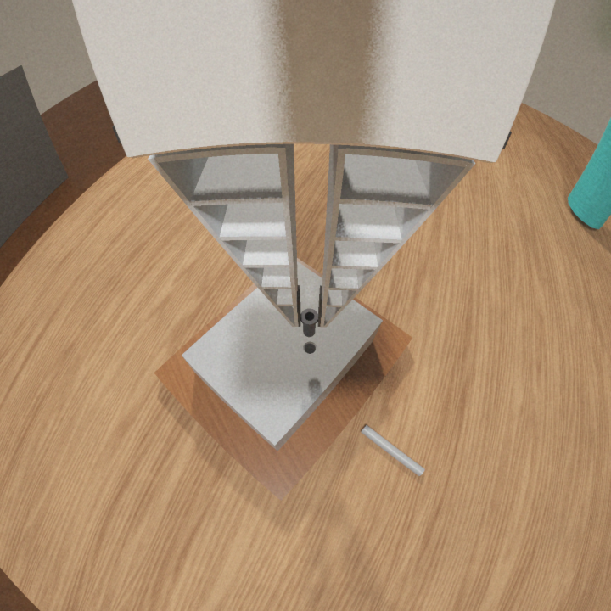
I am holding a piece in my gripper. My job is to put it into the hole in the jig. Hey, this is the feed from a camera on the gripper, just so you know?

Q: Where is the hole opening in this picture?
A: (310, 347)

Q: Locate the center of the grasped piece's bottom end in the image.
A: (309, 331)

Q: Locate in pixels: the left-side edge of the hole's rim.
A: (304, 347)

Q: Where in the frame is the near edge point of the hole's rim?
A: (309, 353)

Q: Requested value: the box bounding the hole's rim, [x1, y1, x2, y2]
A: [304, 342, 315, 353]

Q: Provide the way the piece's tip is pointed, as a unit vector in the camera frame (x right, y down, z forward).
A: [0.00, 0.50, 0.87]

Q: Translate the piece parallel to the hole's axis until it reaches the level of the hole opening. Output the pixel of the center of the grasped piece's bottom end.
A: (307, 346)

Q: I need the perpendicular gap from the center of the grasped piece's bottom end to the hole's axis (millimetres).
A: 2
